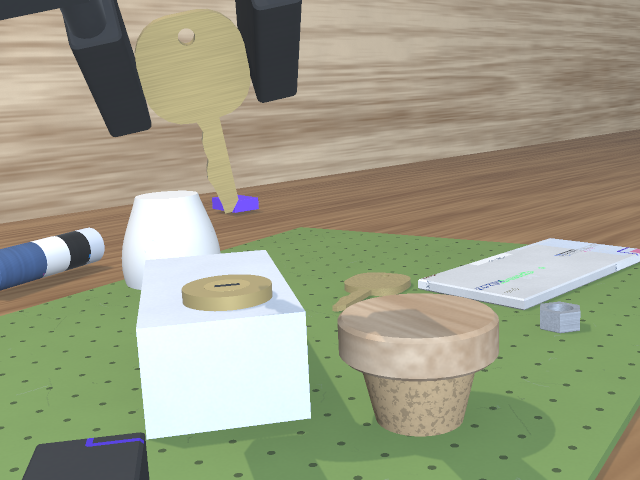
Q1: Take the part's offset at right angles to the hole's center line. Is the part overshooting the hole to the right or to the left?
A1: right

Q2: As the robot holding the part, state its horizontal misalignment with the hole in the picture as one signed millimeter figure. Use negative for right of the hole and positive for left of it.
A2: -1.8 mm

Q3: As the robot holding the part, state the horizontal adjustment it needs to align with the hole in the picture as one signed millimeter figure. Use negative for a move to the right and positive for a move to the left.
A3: +1.8 mm

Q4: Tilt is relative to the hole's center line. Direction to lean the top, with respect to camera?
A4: Away from the camera.

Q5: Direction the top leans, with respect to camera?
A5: Toward the camera.

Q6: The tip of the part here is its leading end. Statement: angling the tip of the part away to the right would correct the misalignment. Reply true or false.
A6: false
